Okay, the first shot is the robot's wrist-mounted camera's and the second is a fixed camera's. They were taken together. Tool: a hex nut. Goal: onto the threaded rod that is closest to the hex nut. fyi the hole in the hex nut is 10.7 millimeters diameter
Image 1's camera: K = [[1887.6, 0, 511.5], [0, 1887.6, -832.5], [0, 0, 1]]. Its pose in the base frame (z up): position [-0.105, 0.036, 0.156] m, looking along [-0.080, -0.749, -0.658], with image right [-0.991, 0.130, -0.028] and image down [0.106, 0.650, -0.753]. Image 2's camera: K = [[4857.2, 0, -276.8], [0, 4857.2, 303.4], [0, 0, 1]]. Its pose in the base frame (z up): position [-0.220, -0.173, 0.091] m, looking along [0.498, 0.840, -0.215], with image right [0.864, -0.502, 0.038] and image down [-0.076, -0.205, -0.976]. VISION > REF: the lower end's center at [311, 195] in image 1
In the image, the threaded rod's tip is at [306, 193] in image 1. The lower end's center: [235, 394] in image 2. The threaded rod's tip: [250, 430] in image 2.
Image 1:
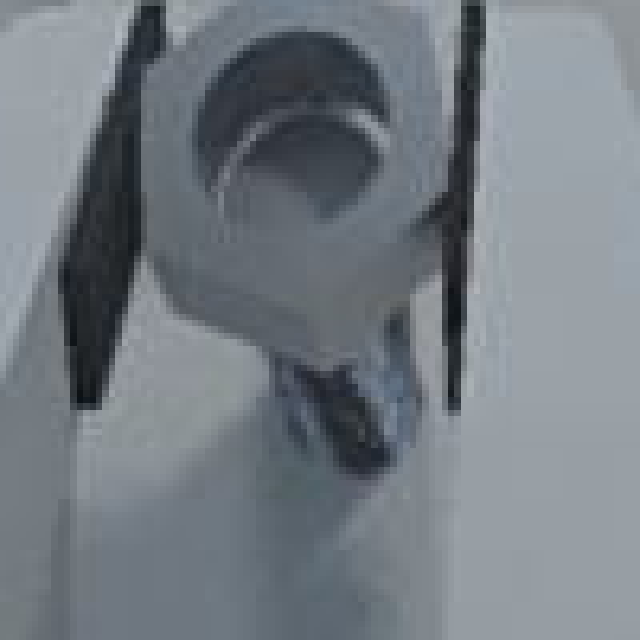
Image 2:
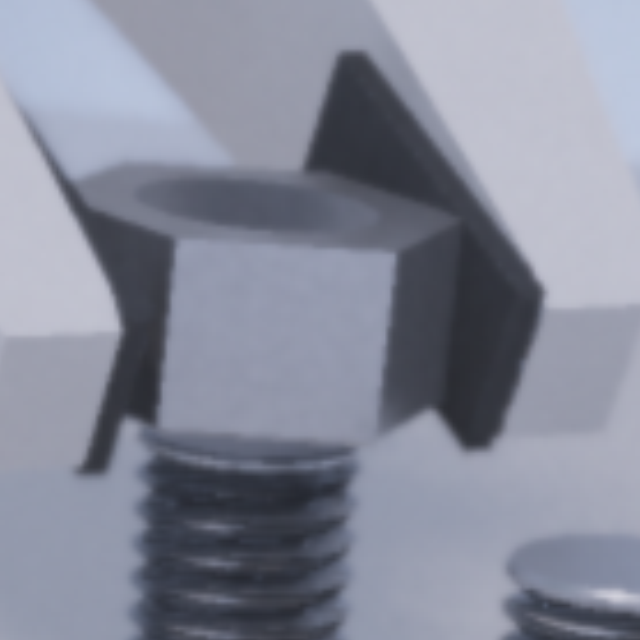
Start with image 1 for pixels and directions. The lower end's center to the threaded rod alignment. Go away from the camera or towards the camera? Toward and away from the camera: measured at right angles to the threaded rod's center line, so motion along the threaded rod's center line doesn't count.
Away
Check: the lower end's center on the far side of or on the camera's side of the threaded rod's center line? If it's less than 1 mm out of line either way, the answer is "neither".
neither
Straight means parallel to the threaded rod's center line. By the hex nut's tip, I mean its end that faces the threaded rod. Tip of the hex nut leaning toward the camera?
Yes
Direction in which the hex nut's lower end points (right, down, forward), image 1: [0.06, 0.77, 0.63]
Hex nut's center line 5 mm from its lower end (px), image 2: [247, 283]
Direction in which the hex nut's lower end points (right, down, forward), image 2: [-0.08, 0.97, 0.23]
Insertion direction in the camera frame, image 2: [-0.04, 0.98, 0.21]
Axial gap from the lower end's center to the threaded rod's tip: 1.5 mm
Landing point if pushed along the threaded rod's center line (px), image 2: [233, 428]
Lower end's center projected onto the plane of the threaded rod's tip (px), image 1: [314, 205]
